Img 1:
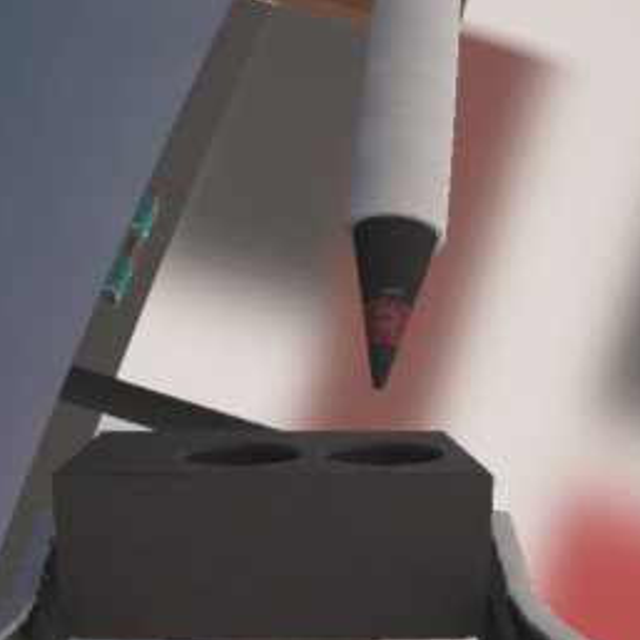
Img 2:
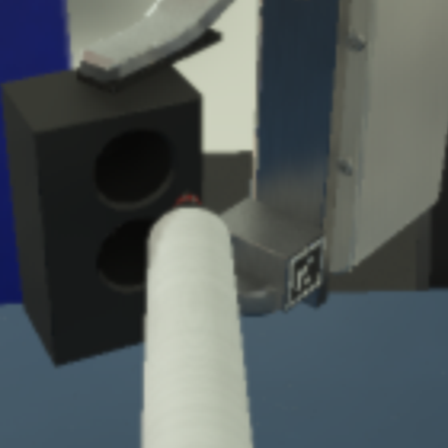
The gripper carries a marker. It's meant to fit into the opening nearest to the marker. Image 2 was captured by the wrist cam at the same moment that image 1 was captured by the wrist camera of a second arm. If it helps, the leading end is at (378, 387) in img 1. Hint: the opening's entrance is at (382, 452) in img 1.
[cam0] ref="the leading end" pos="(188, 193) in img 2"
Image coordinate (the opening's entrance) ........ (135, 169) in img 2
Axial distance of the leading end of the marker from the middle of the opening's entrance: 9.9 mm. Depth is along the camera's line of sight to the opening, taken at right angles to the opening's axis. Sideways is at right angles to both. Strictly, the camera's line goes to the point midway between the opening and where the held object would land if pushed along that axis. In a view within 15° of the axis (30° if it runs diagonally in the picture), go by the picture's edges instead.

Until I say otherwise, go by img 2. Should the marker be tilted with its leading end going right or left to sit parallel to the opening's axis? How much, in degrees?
left, 14°
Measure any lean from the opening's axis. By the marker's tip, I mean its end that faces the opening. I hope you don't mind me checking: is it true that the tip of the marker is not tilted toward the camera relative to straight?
Yes
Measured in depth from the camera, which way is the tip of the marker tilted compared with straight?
Away from the camera
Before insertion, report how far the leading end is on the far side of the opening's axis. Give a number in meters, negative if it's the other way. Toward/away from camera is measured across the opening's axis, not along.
+0.0048
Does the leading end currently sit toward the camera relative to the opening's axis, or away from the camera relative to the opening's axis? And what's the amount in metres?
away, 0.0048 m
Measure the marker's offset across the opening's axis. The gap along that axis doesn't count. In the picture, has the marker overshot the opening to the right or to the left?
It has overshot to the right.
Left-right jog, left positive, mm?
4.9 mm
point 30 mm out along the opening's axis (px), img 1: (384, 237)
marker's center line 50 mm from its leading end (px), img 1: (410, 78)
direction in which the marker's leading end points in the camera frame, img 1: [-0.14, 0.96, -0.26]
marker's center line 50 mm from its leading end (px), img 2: (192, 325)
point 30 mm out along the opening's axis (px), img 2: (199, 249)
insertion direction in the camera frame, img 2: [-0.41, -0.60, 0.69]
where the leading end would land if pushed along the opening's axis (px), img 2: (167, 168)
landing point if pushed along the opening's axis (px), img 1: (376, 462)
